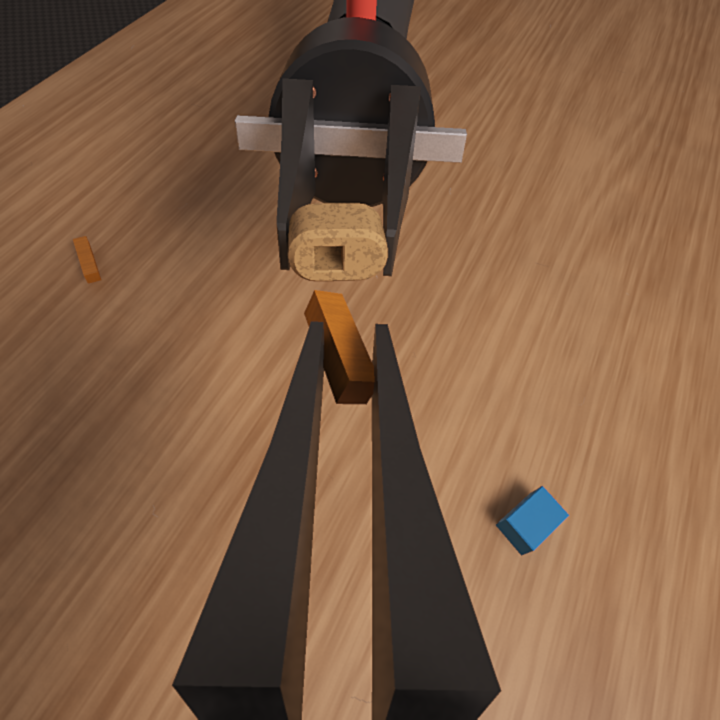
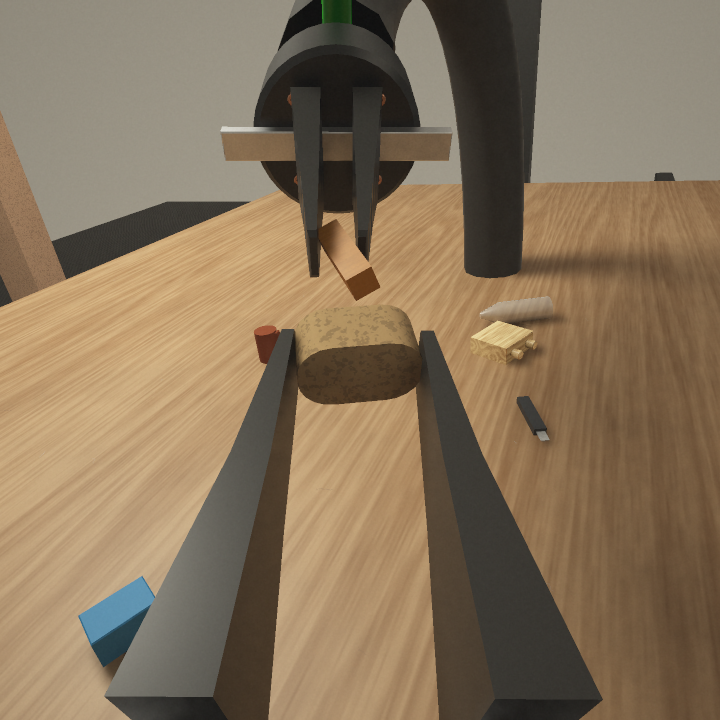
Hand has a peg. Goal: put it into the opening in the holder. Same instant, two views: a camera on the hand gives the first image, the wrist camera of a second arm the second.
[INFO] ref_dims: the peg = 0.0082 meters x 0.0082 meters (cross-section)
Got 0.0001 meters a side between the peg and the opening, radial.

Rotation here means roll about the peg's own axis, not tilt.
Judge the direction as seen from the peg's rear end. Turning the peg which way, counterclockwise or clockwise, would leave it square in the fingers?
counterclockwise
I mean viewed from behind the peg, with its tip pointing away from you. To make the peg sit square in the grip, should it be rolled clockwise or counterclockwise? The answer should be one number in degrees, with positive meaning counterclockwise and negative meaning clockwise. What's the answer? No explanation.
22
